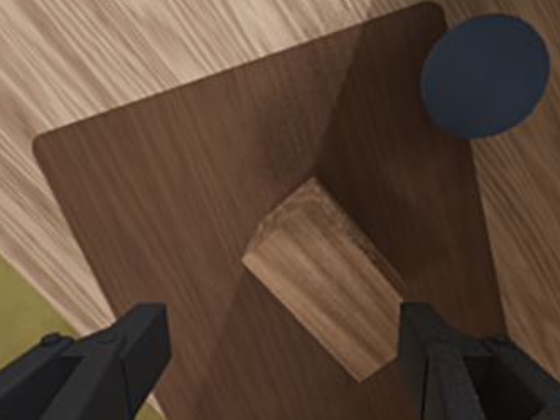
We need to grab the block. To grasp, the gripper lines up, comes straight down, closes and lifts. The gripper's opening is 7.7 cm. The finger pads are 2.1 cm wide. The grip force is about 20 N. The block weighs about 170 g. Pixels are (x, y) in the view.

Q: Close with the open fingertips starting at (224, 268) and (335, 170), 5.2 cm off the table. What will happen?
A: It's held firmly, and lifts cleanly.
